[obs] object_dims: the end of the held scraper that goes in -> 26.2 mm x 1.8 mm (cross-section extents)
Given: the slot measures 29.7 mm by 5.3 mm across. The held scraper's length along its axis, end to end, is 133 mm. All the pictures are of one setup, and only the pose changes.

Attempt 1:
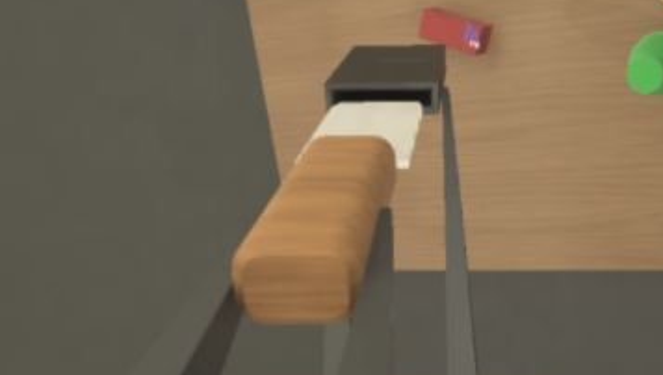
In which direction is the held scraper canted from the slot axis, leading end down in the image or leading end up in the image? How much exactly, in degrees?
0°

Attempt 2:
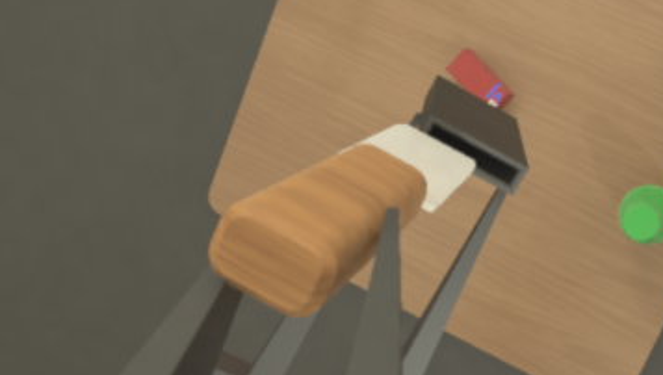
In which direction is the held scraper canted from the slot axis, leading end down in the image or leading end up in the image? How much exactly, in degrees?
down, 6°

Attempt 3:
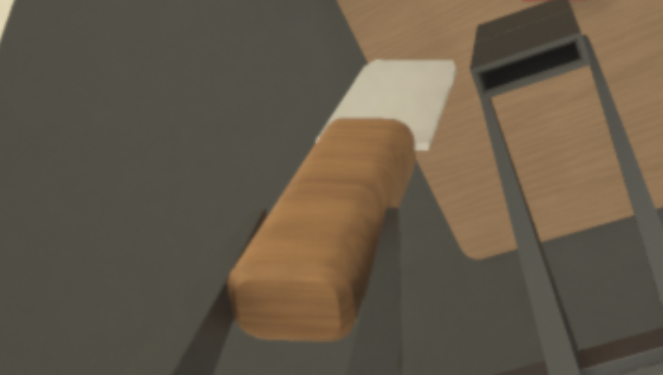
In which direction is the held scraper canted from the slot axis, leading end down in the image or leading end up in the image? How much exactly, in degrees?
up, 5°
